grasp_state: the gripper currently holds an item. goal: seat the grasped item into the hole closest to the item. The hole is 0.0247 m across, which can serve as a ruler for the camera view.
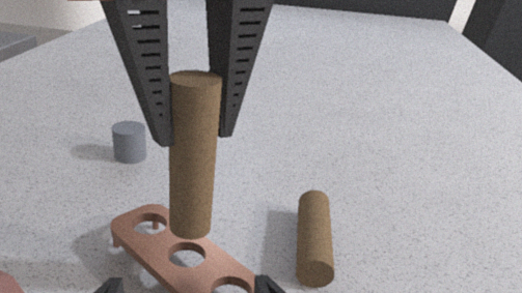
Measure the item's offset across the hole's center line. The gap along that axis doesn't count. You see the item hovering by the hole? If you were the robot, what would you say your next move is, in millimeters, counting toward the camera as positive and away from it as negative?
-3.8 mm
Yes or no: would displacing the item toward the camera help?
No
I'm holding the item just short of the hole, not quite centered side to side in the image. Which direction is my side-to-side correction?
Leftward.
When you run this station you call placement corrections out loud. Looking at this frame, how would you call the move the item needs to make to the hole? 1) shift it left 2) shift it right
1
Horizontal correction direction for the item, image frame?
left
